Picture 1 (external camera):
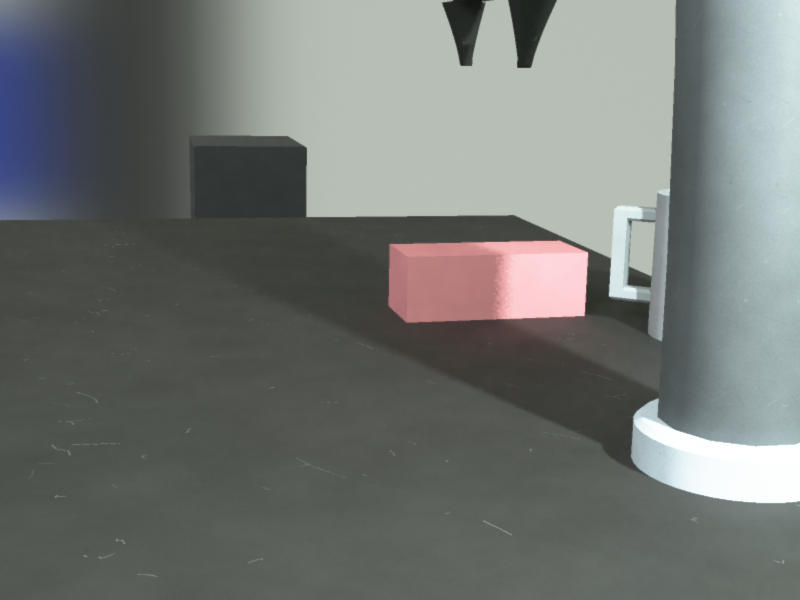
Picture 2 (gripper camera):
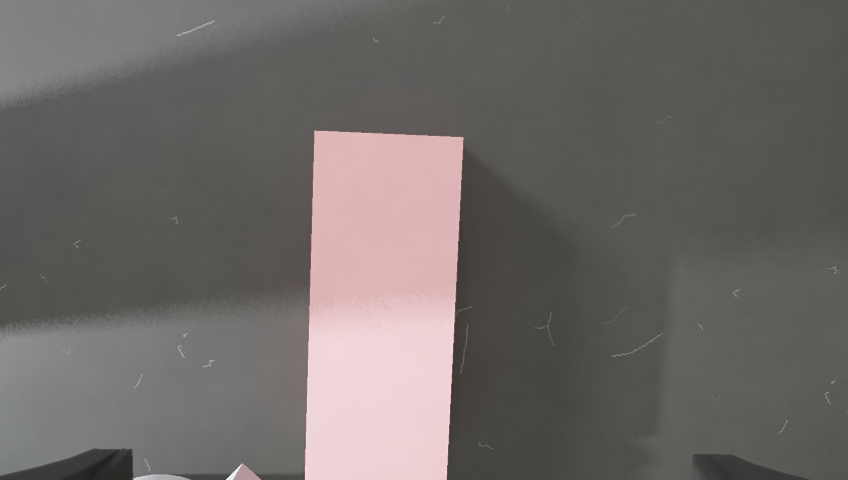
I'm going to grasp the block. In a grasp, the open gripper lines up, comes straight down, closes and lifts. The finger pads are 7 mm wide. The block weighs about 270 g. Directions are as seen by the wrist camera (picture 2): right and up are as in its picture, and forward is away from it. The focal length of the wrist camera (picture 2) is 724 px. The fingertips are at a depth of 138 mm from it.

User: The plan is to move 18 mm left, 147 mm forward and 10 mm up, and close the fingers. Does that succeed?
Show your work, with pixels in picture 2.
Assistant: Open fingertips: (238, 323) and (508, 326)
Their height above the table: 22 mm
Way in: clear.
The fingers overlap it by 23 mm from their tips.
Width at the pads: 52 mm
Once gripped, the pads press on it head-on.
Weight: about 270 g
Center of mass: (384, 302), 9 mm horizontally from the middle of where it's gripped
The pads can hold that.
Answer: Yes.
